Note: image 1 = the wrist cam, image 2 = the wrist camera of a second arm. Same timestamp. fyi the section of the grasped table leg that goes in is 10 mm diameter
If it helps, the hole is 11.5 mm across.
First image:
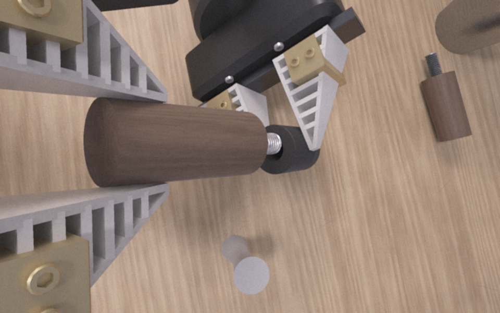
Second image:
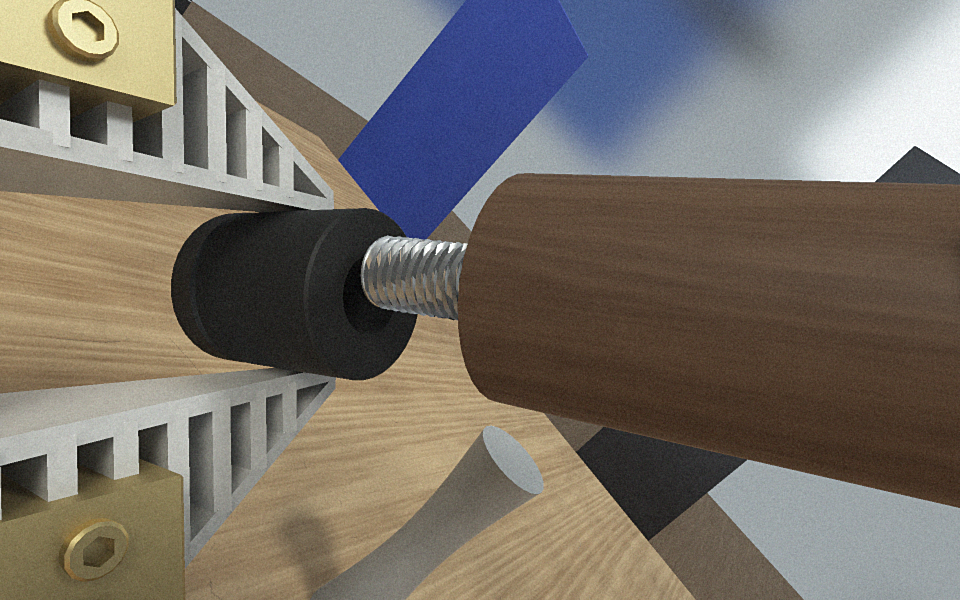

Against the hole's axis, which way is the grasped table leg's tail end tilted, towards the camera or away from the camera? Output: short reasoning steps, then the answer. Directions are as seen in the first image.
Tip at (273, 143)
50 mm back along its center line: (185, 143)
If it were straight, that would be at (192, 143)
The difference has a component of 7.6 px away from the camera
At about 1.98 px/mm, that's 7.6 / 1.98 = 3.8 mm
Its tail end leans asin(3.8 / 50) = 4° that way, so its tip points towards the camera
Answer: Away
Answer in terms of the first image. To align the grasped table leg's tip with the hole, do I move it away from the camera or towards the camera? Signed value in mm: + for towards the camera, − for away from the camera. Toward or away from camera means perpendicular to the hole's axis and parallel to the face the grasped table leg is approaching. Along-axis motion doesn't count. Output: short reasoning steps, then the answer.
The first image: tip at (273, 143), hole at (273, 149)
The second image: tip at (384, 272), hole at (371, 294)
Let g be the gap along the axis, d the offset away from the first image's camera, and s the offset downward in the first image
s ≈ -2.9 mm
In the first image it looks -0.1 mm out along the axis: 0.54 g + 0.84 d + 0.02 s = -0.1
In the second image it looks 1.5 mm out along the axis: 0.76 g - 0.19 d + 0.62 s = 1.5
Solving: g = 3.7 mm, d = -2.4 mm
Answer: -2.4
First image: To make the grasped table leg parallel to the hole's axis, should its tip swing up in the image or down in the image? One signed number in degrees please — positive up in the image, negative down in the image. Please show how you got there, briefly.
Tip at (273, 143)
50 mm back along its center line: (185, 143)
If it were straight, that would be at (192, 143)
The difference has a component of 0.8 px up in the image
At about 2.96 px/mm, that's 0.8 / 2.96 = 0.3 mm
Its tail end leans asin(0.3 / 50) = 0° that way
Answer: 0
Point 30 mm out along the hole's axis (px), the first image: (233, 150)
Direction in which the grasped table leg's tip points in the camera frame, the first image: [0.66, -0.03, 0.75]
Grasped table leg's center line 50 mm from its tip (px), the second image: (807, 325)
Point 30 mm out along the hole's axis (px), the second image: (571, 307)
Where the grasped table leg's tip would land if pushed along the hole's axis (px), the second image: (363, 271)
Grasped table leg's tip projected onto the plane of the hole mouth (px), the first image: (277, 143)
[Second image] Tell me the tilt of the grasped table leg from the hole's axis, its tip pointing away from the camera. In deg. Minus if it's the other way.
+2
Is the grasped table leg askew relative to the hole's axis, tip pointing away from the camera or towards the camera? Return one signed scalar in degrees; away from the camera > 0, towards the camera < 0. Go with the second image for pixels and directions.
+2
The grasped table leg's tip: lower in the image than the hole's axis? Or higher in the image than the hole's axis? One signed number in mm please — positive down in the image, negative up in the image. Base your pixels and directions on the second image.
-3.3
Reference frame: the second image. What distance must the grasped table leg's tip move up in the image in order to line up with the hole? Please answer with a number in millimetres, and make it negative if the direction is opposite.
-3.3
